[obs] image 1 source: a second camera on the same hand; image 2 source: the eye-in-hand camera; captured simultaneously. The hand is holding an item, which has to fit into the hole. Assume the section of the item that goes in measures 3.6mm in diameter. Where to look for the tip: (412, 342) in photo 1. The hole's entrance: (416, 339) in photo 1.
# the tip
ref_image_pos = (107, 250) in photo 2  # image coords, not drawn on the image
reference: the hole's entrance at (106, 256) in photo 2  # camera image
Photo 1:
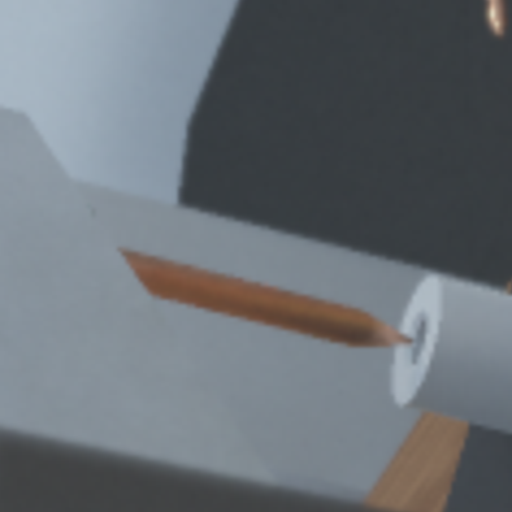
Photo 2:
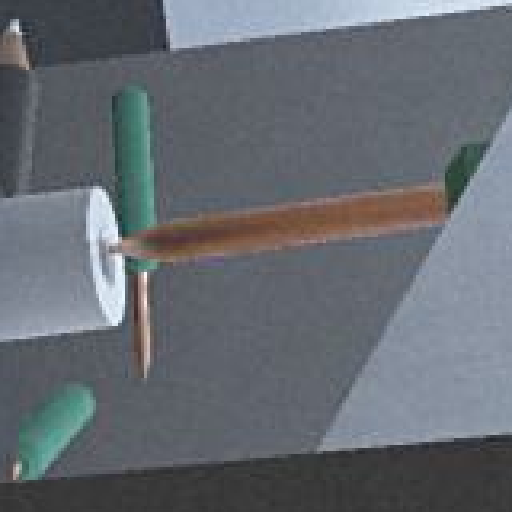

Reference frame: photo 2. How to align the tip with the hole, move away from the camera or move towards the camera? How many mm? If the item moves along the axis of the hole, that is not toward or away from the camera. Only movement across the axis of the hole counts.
0.0 mm
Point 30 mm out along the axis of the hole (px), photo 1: (100, 259)
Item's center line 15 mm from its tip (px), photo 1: (255, 302)
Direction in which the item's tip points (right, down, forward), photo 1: [0.97, 0.25, 0.03]
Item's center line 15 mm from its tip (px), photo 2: (278, 226)
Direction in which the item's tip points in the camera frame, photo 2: [-0.99, 0.14, -0.02]
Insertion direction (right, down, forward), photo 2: [-0.99, 0.13, -0.02]
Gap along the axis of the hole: 0.2 mm
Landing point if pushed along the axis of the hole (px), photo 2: (106, 250)
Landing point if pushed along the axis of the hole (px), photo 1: (414, 343)
